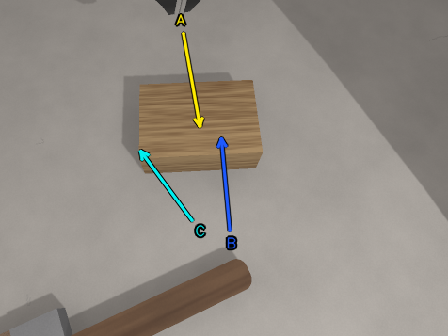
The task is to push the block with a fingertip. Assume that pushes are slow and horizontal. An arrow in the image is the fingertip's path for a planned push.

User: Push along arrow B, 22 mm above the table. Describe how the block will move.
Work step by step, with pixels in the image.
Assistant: The push goes from (229, 230) to (221, 138).
In the image, it goes mostly up.
The center of mass is at (198, 127). Projected to the push's height, it's at (198, 120).
The push's line passes right of the center of mass.
Pushing up, right of the center of mass, turns it counterclockwise.
Answer: It slides, and turns counterclockwise by about 10° (seen from above).
